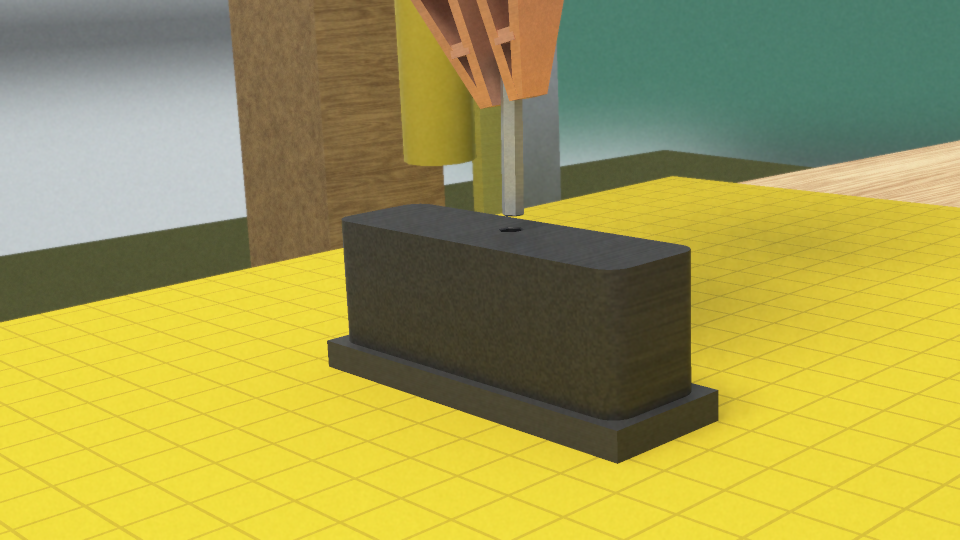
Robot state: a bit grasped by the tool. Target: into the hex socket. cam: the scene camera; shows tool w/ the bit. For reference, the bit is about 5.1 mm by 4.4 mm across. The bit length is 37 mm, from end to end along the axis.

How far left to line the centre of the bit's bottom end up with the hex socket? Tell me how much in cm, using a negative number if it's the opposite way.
0.05
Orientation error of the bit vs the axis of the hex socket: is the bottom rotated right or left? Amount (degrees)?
left, 1°
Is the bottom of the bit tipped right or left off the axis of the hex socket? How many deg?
left, 1°
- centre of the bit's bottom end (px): (513, 215)
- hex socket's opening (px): (511, 229)
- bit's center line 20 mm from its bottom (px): (511, 127)
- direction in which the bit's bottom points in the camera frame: [0.02, 0.99, 0.17]
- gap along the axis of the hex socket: 0.33 cm
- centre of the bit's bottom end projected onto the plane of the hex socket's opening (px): (513, 229)
